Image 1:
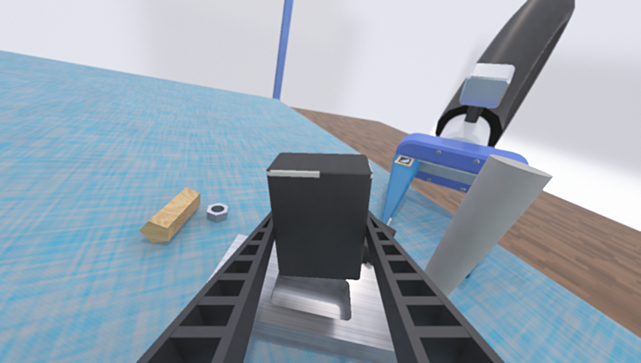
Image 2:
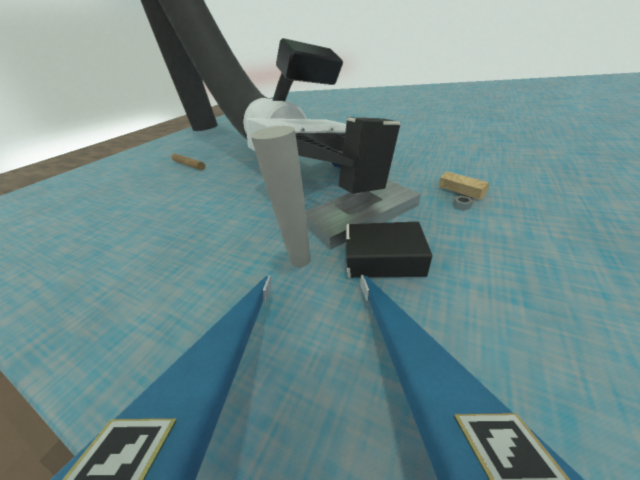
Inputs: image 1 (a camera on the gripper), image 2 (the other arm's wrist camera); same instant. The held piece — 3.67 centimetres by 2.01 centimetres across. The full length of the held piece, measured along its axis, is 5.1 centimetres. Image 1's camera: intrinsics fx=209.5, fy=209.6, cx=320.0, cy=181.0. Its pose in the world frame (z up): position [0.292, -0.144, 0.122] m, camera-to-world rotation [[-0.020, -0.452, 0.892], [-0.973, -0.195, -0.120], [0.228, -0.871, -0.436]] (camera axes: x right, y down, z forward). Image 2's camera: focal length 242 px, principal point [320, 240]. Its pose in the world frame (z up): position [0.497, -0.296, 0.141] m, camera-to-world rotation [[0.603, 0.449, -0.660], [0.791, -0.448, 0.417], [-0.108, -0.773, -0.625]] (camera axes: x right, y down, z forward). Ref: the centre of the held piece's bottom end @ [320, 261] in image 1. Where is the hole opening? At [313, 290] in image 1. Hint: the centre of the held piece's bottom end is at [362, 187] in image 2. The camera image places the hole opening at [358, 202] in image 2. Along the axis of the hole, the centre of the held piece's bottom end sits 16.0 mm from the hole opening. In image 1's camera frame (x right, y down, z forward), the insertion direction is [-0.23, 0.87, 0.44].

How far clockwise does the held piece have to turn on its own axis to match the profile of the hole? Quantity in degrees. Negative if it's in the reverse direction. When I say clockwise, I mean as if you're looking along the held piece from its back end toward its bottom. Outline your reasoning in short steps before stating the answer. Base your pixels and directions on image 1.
Across its bottom, its midline runs from [284, 258] to [357, 263]
Matched to the hole, that would run from [284, 258] to [357, 263]
So it's rolled about 0°
Answer: 0
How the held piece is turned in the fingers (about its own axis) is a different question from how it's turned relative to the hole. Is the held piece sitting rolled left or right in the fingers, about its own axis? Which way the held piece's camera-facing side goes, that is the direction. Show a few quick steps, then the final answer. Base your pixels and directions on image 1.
Across its bottom, its midline runs from [284, 258] to [357, 263]
Square in the fingers, that would run from [283, 261] to [357, 261]
So it's rolled about 4° left
Answer: Left
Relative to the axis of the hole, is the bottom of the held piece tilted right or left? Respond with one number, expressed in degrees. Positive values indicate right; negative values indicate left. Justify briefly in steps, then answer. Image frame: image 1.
Bottom at [320, 261]
50 mm back along its center line: [320, 164]
If it were straight, that would be at [350, 168]
The difference has a component of 29.3 px left
At about 2.63 px/mm, that's 29.3 / 2.63 = 11.1 mm
Its back end leans asin(11.1 / 50) = 13° that way, so its bottom points right
Answer: 13
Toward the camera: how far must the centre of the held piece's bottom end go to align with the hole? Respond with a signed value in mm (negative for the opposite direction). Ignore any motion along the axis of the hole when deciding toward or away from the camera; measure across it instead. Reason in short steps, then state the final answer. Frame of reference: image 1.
Image 1: bottom at [320, 261], hole at [313, 290]
Image 2: bottom at [362, 187], hole at [358, 202]
Let g be the gap along the axis, d the offset away from image 1's camera, and s the offset to the right in image 1
s ≈ -1.1 mm
In image 1 it looks 13.1 mm out along the axis: 0.61 g + 0.8 d + 0.01 s = 13.1
In image 2 it looks 12.2 mm out along the axis: 0.86 g - 0.45 d - 0.24 s = 12.2
Solving: g = 16.1 mm, d = 4.2 mm
Answer: 4.2
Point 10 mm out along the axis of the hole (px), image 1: [317, 277]
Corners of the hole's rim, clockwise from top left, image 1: [280, 264], [349, 280], [351, 322], [268, 303]
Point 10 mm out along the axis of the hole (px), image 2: [358, 192]
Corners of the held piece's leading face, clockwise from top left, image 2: [338, 185], [370, 181], [385, 188], [352, 193]
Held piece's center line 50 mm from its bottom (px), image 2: [374, 121]
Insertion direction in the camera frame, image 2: [0.11, 0.77, 0.63]
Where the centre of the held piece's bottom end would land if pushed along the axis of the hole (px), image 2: [362, 203]
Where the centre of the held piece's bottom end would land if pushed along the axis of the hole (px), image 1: [313, 282]
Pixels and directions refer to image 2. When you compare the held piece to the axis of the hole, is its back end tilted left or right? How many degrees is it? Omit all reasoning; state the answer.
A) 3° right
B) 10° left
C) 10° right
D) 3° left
C
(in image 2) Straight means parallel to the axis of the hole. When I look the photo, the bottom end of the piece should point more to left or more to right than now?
right
